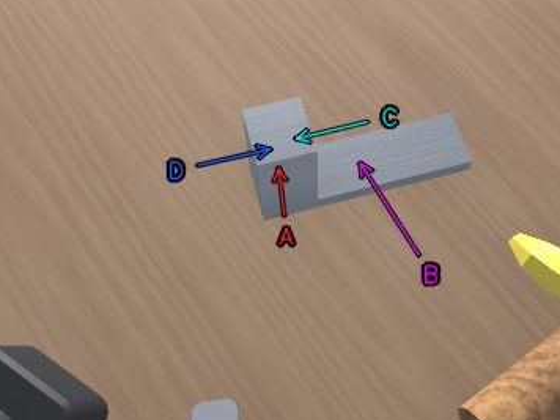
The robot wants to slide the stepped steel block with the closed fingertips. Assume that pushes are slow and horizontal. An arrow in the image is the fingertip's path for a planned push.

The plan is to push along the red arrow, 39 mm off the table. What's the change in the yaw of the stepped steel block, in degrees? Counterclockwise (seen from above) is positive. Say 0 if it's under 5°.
-16
